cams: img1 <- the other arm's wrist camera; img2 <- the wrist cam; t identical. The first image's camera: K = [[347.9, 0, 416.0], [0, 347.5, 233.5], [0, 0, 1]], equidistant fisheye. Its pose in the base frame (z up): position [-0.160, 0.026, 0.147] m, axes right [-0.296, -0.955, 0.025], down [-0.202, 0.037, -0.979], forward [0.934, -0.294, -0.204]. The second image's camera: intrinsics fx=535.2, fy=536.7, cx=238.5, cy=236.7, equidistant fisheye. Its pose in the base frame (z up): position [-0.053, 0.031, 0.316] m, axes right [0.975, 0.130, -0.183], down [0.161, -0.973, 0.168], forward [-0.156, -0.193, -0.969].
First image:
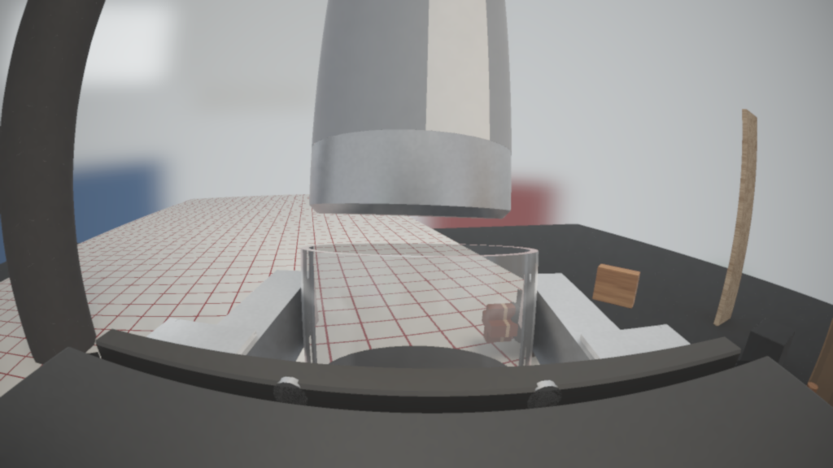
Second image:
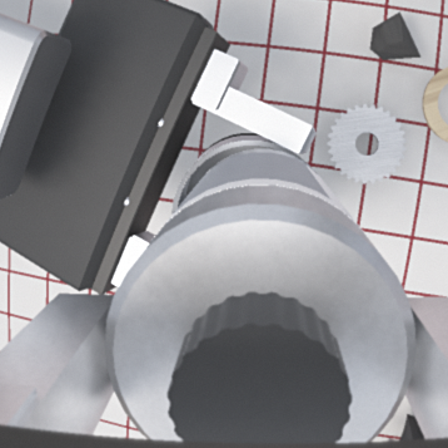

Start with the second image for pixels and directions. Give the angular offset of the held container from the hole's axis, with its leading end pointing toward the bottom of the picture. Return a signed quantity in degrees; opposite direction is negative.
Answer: 0
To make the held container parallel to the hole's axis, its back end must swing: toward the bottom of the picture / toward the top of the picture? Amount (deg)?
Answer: 0 deg
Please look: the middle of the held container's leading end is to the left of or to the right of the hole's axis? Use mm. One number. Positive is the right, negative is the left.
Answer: 3.5
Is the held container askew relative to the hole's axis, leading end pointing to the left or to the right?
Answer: right
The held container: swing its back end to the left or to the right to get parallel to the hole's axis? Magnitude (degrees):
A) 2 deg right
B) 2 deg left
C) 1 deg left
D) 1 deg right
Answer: A
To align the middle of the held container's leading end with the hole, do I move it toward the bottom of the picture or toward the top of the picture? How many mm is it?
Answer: down, 1.2 mm
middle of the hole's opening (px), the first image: (419,247)
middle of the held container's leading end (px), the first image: (409,215)
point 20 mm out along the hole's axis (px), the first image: (420,168)
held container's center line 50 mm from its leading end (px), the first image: (415,38)
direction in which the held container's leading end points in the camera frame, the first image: [-0.03, 1.00, 0.05]
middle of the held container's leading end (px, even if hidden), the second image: (261,221)
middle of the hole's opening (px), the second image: (250,220)
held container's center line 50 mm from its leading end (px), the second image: (261,263)
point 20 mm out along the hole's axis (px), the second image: (252,233)
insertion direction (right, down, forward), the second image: [0.00, -0.24, 0.97]
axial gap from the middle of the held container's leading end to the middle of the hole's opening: 8.1 mm
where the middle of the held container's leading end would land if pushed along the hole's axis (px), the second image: (260,217)
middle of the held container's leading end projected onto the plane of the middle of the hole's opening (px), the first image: (409,247)
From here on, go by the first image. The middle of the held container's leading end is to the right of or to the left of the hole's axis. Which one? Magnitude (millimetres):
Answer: left, 2.6 mm
